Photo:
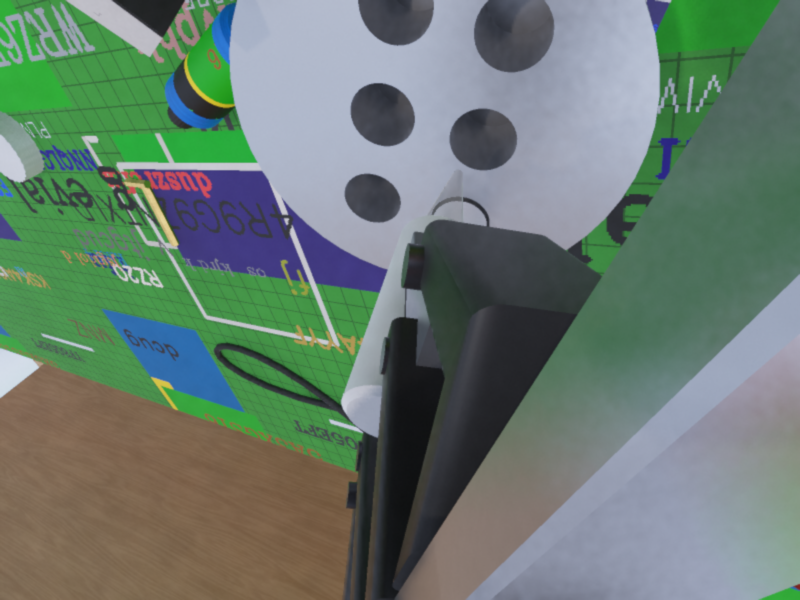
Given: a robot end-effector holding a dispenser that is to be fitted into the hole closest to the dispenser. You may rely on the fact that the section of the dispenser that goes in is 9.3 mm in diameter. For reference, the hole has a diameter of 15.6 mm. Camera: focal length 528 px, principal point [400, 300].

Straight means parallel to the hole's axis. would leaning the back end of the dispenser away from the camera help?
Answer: no
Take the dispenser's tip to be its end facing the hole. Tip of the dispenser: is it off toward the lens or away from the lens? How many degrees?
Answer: Toward the lens, 3°
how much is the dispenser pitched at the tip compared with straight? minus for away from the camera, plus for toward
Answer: +3°
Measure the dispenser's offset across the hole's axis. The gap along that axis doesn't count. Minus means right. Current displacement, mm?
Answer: 3.4 mm
